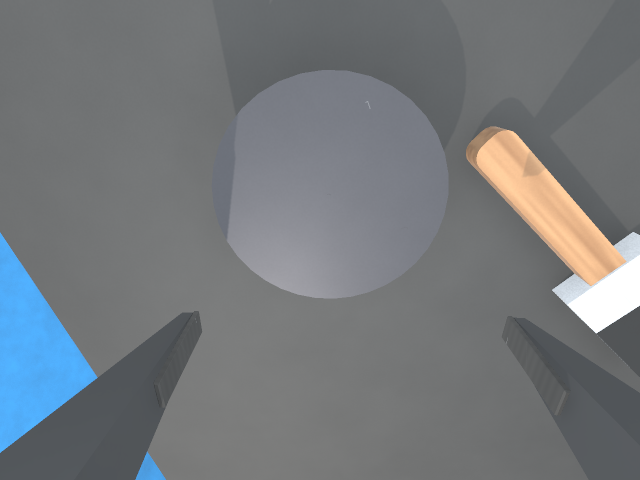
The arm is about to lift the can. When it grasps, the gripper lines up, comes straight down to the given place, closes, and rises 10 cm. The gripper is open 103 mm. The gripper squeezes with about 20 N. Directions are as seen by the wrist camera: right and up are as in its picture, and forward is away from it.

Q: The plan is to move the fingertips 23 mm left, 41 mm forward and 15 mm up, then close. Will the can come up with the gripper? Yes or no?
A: No
